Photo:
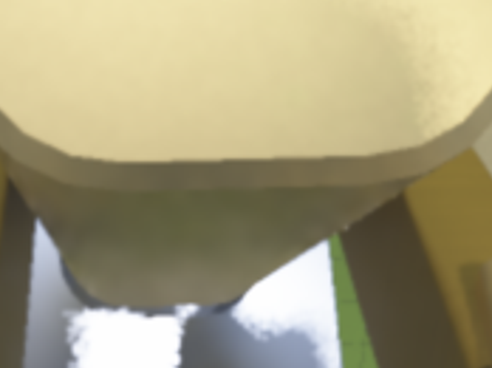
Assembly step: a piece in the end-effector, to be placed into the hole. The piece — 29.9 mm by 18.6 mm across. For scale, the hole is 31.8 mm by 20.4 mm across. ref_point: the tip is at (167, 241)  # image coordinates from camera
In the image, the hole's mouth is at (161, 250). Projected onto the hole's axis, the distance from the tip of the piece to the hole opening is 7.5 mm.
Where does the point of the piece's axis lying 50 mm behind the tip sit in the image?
(185, 177)
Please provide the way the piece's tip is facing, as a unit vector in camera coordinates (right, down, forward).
[0.01, 0.30, 0.95]
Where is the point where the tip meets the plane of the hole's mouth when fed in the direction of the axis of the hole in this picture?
(161, 247)
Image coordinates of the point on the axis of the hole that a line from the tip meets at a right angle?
(167, 244)
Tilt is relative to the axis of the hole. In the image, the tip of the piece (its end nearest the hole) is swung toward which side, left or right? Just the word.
right
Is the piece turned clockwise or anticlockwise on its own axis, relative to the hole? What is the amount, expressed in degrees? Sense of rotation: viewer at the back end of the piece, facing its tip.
Clockwise, 0.9 degrees
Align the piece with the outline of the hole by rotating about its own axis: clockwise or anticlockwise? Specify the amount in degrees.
Anticlockwise, 0.9 degrees
